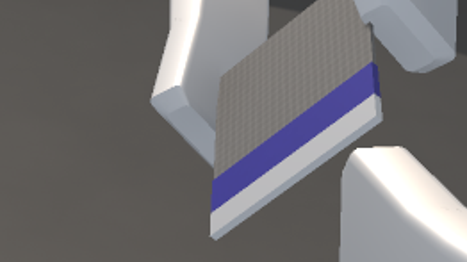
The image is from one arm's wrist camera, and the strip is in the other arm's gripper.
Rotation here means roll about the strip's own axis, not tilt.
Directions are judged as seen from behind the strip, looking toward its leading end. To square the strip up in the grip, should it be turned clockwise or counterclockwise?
counterclockwise
